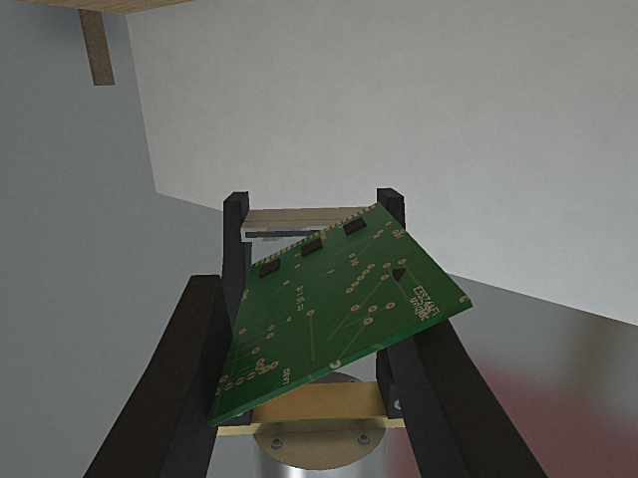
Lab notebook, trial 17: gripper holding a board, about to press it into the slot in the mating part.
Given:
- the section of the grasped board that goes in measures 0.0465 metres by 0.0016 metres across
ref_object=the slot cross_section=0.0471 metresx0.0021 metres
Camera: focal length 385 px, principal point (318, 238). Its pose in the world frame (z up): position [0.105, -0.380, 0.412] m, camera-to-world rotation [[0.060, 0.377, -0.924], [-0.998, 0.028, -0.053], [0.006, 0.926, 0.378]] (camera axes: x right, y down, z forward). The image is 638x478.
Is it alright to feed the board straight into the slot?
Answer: Not yet. Turn the board 25.7 degrees clockwise, as seen from its back end. Then guide it straight in.
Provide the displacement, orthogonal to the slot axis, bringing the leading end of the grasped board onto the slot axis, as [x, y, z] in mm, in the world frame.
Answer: [0.0, -0.1, 0.1]
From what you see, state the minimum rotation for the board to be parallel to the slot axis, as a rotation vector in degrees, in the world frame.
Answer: [0, -2, 1]
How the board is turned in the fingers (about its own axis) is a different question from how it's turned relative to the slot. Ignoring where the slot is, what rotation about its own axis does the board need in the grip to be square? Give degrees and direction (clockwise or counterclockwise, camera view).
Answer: 25.8° clockwise
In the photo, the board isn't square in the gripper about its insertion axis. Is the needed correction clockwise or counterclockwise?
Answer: Clockwise
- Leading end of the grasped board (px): (315, 235)
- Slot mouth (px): (315, 233)
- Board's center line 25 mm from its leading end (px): (319, 263)
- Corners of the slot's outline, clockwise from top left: (245, 232), (385, 228), (385, 234), (245, 238)
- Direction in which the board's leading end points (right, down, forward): [-0.05, -0.31, 0.95]
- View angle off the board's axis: 17.5 degrees
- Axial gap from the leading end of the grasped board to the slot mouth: 0.26 cm
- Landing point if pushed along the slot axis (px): (315, 232)
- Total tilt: 2.1 degrees
